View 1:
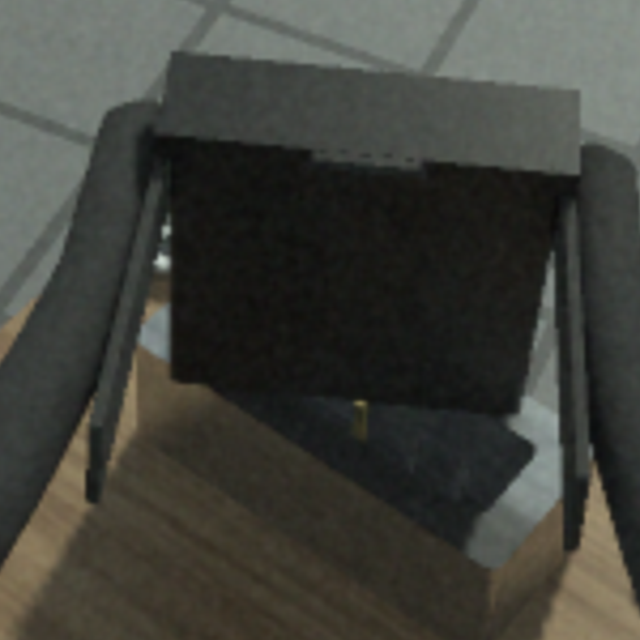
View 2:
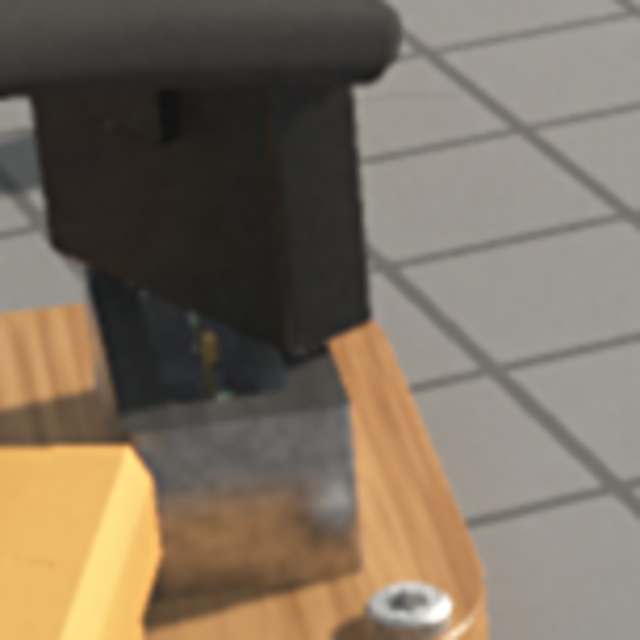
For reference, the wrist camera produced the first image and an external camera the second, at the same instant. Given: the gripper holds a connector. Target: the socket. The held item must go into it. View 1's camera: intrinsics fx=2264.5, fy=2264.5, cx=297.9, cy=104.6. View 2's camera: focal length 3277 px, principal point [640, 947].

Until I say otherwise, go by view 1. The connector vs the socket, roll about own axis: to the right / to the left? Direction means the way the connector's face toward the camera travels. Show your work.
Across its lower end, its midline runs from [173, 346] to [521, 381]
Matched to the socket, that would run from [210, 278] to [492, 453]
So it's rolled about 32° to the right
So: Right
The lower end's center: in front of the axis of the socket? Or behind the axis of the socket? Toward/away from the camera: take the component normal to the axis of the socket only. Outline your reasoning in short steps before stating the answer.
View 1: lower end at [347, 363], socket at [363, 389]
View 2: lower end at [207, 286], socket at [205, 314]
Let g be the gap along the axis, d the offset away from view 1's camera, and s the offset to the right in view 1
s ≈ -1.3 mm
In view 1 it looks 1.6 mm out along the axis: 0.61 g + 0.79 d + 0.01 s = 1.6
In view 2 it looks 1.6 mm out along the axis: 0.92 g + 0.24 d - 0.32 s = 1.6
Solving: g = 0.9 mm, d = 1.3 mm
So: Behind
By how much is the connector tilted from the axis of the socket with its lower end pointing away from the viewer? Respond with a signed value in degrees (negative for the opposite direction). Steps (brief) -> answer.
If it were straight, the connector would be seen about 38° from end-on
It's seen about 38° from end-on
Its rear end leans 38 - 38 = 0°
So: 0
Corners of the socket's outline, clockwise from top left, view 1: [191, 332], [254, 272], [541, 448], [482, 517]
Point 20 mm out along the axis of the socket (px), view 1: [384, 192]
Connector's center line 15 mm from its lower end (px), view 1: [361, 217]
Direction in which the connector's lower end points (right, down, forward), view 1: [-0.05, 0.70, 0.71]
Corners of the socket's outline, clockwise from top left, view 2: [126, 244], [237, 231], [292, 390], [170, 406]
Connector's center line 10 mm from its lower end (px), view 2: [190, 129]
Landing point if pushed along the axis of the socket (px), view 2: [209, 301]
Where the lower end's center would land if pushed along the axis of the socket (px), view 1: [346, 372]
